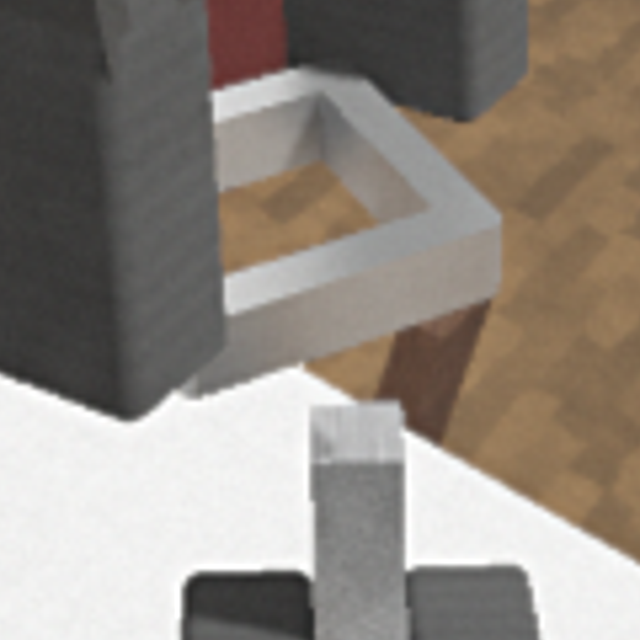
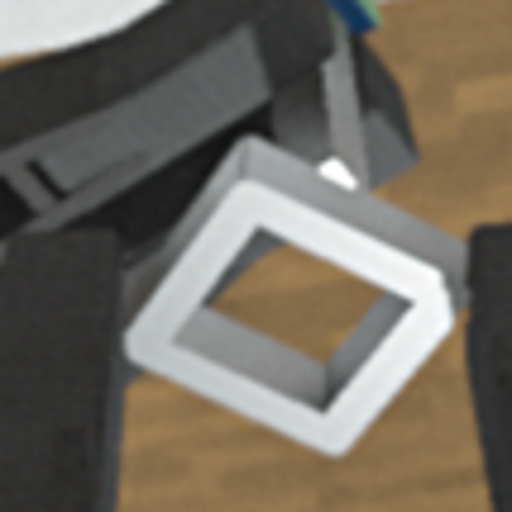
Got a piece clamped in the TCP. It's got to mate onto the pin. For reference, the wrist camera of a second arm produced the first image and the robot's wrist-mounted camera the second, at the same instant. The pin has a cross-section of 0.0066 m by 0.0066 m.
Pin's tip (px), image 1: (356, 432)
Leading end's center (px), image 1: (271, 251)
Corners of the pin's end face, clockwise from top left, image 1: (308, 404), (400, 402), (406, 460), (309, 463)
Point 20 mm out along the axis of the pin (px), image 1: (352, 181)
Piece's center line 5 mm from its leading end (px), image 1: (269, 190)
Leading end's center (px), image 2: (294, 273)
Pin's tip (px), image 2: (325, 200)
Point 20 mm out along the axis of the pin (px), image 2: (341, 345)
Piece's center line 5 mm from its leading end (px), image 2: (292, 314)
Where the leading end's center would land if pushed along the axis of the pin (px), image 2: (286, 167)
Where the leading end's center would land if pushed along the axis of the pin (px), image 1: (277, 442)

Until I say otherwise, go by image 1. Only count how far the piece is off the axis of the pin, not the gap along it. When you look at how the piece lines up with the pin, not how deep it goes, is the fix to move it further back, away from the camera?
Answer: Yes

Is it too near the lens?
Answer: Yes

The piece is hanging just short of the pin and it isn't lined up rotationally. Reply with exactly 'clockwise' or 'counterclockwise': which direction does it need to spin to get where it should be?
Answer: clockwise

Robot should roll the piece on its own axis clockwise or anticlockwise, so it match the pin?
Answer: clockwise

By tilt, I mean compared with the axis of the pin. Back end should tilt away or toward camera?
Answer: away

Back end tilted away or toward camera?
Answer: toward

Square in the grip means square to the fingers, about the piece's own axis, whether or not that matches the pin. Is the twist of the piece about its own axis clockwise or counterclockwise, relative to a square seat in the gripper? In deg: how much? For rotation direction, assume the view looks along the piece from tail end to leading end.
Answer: 31° clockwise
